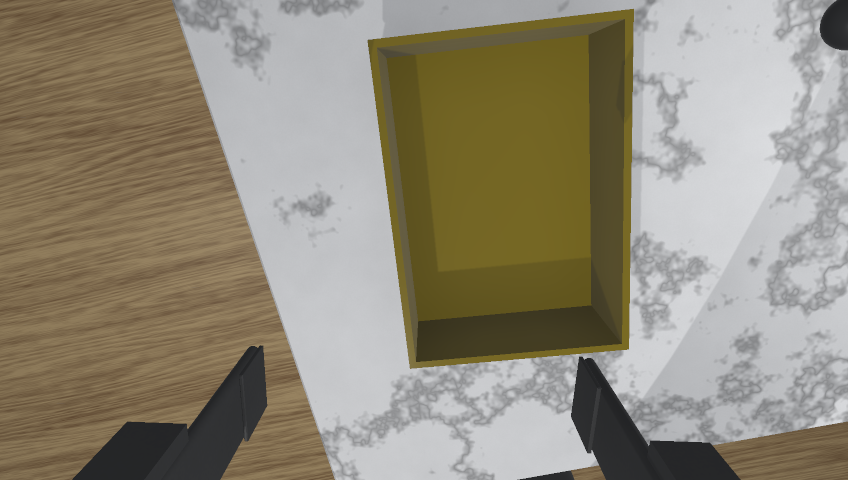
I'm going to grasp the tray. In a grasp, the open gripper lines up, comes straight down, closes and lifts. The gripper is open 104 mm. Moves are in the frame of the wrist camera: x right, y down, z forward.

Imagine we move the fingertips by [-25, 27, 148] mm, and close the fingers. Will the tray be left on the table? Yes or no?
Yes
